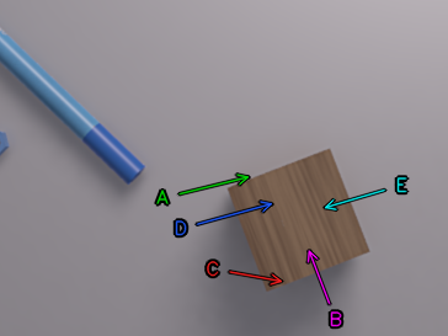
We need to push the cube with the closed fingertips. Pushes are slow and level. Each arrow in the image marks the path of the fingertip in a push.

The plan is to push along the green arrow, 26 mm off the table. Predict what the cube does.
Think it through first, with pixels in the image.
The push goes from (179, 193) to (247, 177).
In the image, it goes mostly right.
The center of mass is at (297, 216).
The push's line passes above the center of mass.
Pushing right, above the center of mass, turns it clockwise.
Answer: It slides, and turns clockwise by about 20° (seen from above).
